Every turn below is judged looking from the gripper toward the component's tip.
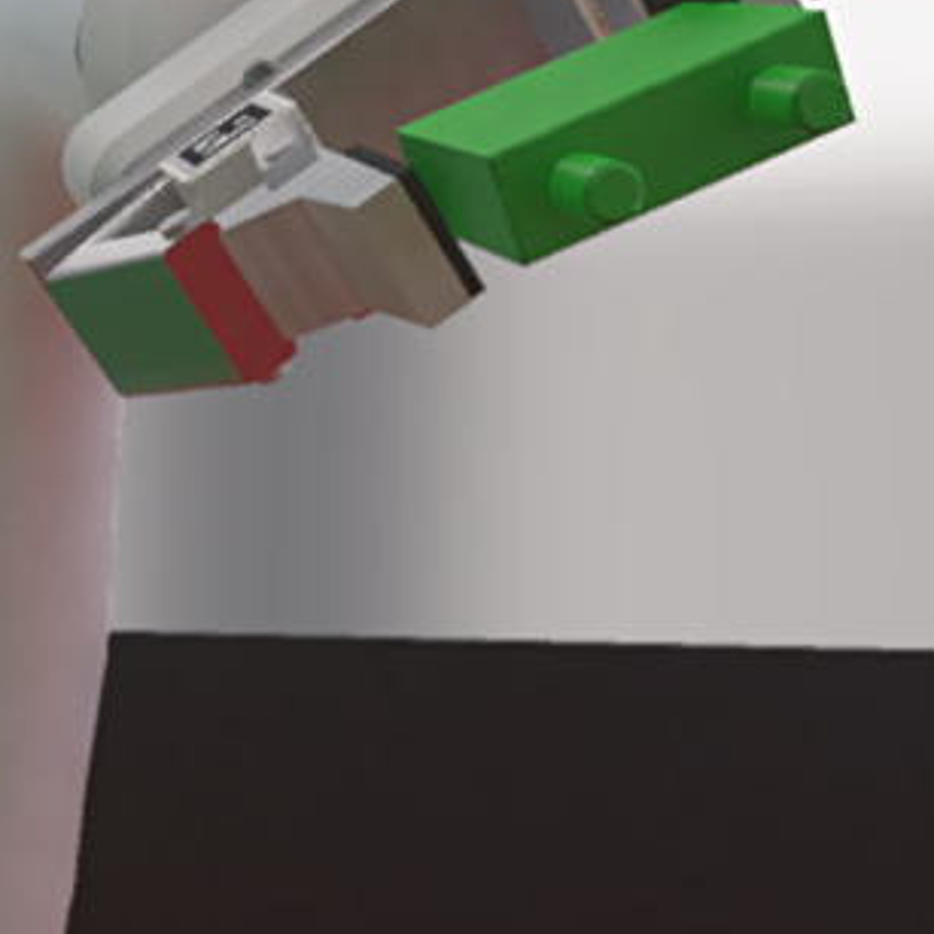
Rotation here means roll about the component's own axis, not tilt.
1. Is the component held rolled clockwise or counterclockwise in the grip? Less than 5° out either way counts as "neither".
counterclockwise
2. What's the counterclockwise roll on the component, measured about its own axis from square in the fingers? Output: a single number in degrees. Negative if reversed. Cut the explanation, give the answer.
12
